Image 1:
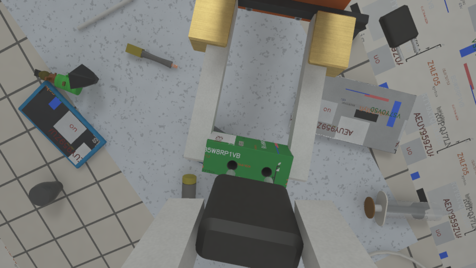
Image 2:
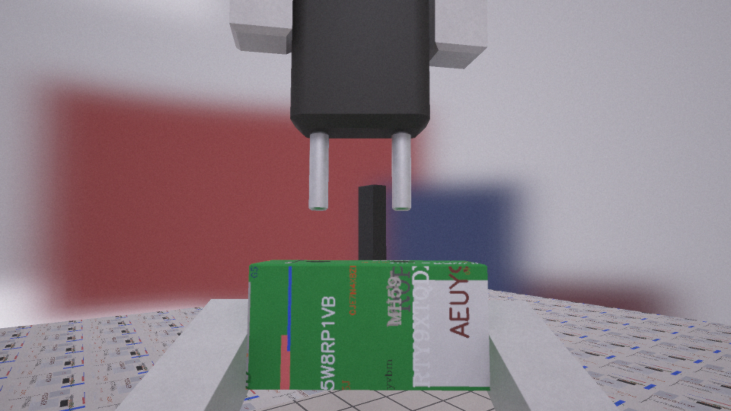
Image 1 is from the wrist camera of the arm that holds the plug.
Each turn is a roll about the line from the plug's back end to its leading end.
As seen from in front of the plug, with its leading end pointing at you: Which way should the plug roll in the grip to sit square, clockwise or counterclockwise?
Clockwise
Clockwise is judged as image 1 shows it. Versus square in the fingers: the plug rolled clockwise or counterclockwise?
Clockwise
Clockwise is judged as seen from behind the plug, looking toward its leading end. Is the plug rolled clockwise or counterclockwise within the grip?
Clockwise
